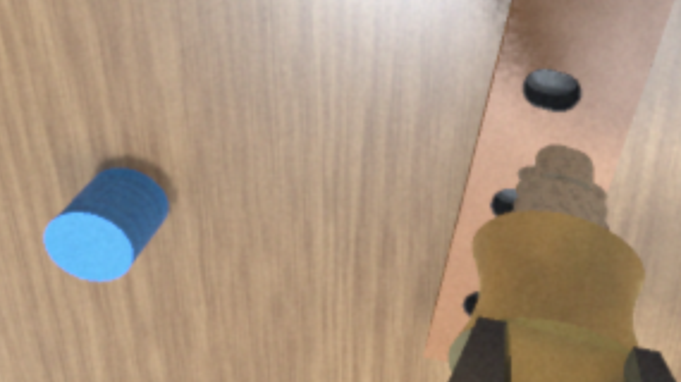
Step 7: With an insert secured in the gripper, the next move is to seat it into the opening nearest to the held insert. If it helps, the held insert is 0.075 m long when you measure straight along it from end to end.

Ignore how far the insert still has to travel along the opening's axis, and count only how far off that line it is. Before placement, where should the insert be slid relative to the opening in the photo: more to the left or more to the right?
It should be slid more to the left.
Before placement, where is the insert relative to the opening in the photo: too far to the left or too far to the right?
It's too far to the right.
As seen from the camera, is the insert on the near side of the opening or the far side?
far
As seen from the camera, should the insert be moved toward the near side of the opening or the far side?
near
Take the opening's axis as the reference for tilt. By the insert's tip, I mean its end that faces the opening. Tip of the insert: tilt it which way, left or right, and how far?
2° to the left
